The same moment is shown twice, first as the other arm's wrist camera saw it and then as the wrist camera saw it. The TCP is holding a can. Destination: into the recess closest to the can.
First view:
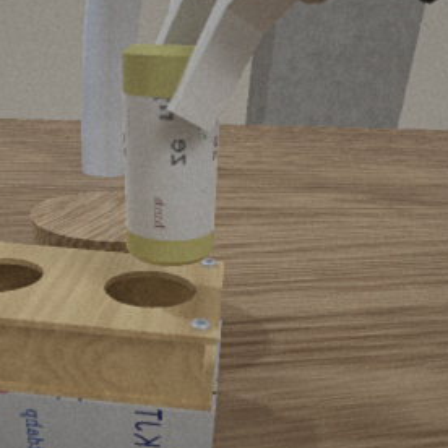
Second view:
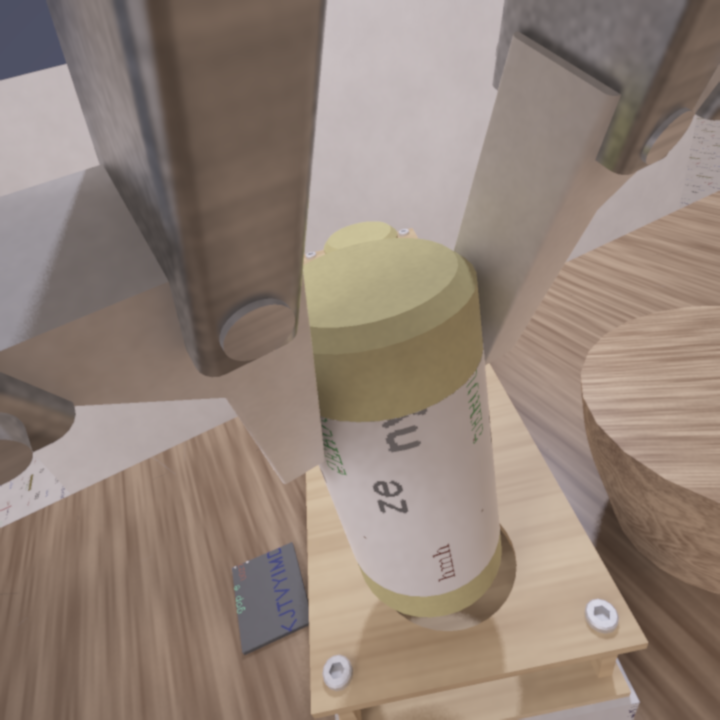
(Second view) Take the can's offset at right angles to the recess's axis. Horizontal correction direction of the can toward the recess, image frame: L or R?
R
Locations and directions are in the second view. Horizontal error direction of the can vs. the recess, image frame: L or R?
L
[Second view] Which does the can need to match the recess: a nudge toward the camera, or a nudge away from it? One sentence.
It needs a nudge away from the camera.
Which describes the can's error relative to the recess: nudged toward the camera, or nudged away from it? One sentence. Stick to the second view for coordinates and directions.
It's nudged toward the camera.
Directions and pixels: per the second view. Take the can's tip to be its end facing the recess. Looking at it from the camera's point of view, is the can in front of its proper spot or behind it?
front
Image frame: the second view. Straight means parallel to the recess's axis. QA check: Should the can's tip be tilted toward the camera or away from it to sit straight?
The tip should be tilted 2° away from the camera.
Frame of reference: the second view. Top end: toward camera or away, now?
away
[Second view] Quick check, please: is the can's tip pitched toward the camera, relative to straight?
Yes
